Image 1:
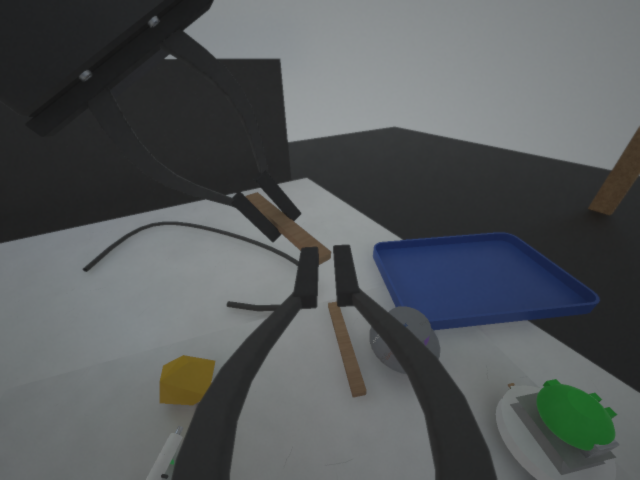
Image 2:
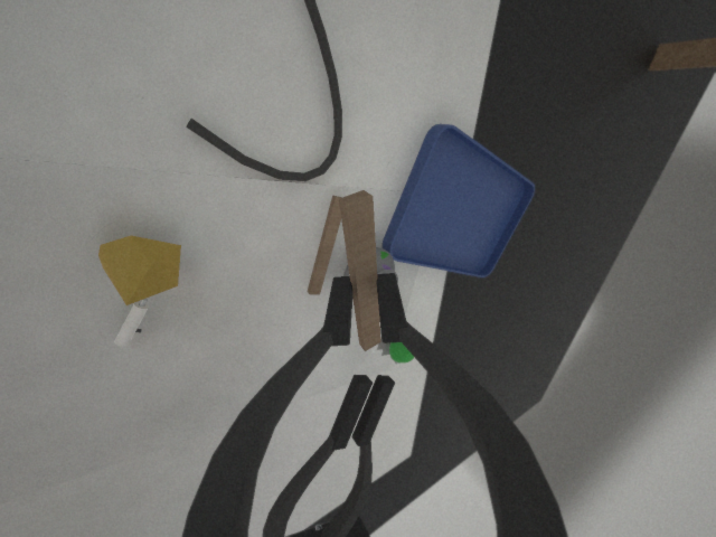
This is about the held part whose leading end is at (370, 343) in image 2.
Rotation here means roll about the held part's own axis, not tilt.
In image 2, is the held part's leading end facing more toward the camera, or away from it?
away
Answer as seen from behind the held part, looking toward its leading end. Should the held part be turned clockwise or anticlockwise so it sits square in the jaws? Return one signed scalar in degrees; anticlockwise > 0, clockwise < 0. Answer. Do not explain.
-31.0
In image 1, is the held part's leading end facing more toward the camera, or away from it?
toward
